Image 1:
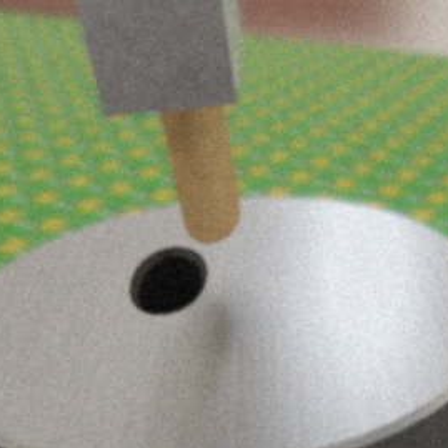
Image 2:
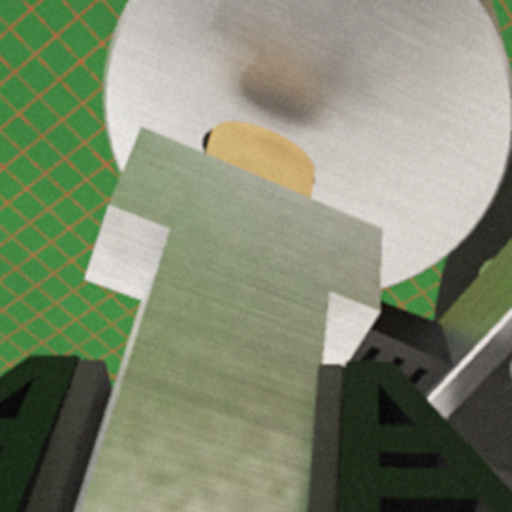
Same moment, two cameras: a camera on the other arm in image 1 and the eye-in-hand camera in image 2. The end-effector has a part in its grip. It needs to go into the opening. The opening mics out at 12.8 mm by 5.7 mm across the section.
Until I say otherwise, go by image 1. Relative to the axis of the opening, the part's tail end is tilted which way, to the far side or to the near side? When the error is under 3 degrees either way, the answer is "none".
none
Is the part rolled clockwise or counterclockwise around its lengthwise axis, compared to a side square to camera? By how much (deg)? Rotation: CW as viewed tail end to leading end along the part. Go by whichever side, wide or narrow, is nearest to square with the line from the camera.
6 degrees clockwise
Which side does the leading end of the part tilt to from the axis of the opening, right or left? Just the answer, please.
Right
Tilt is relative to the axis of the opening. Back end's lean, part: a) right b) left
b
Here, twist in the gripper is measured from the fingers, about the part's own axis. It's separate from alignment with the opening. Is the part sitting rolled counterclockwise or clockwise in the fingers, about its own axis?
Clockwise
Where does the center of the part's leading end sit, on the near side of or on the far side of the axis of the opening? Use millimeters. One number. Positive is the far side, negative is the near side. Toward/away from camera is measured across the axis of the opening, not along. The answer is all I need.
0.0
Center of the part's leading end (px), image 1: x=213, y=217
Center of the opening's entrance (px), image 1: x=169, y=278
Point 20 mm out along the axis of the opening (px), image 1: x=126, y=44
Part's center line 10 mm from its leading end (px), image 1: x=191, y=102
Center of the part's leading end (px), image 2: x=265, y=148
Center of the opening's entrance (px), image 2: x=259, y=161
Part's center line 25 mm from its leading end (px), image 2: x=235, y=288
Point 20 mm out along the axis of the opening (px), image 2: x=241, y=256
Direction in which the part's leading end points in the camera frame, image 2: [0.02, -0.73, 0.69]
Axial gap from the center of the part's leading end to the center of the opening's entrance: 5.4 mm
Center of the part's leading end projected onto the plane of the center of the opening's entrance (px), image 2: x=268, y=126
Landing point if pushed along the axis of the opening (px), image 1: x=220, y=272
